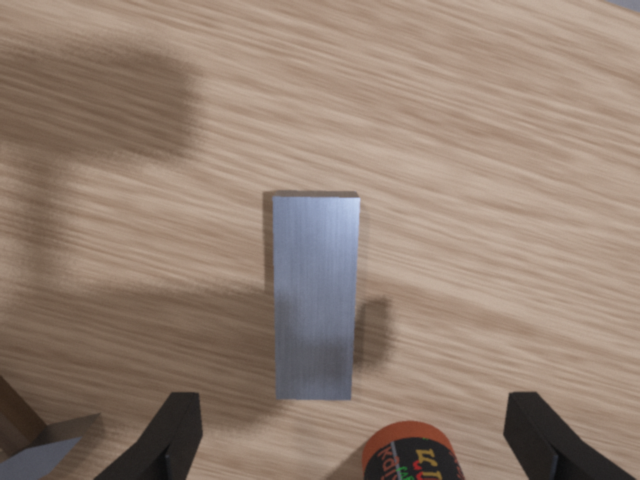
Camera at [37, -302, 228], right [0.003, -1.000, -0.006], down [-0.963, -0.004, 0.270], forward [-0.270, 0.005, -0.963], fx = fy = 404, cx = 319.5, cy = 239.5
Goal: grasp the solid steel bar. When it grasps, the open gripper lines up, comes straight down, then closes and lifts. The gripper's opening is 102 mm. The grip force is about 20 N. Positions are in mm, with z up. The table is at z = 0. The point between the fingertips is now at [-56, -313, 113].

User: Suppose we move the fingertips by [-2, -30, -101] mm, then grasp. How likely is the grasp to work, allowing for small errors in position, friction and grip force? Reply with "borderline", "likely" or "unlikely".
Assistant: unlikely
